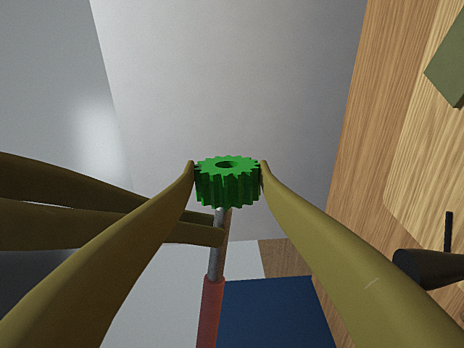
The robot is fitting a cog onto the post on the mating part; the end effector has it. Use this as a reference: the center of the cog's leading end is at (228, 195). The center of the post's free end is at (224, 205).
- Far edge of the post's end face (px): (224, 203)
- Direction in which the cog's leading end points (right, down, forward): [0.04, 0.94, 0.34]
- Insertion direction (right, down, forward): [-0.13, 0.93, 0.33]
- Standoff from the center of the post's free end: 6.3 mm
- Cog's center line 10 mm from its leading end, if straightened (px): (231, 174)
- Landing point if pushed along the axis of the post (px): (226, 207)
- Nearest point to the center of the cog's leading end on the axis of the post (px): (226, 193)
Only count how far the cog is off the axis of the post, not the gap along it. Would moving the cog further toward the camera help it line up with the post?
No
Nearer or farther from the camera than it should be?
nearer
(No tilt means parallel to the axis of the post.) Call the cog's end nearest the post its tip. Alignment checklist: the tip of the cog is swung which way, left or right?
right
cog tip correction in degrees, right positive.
-9
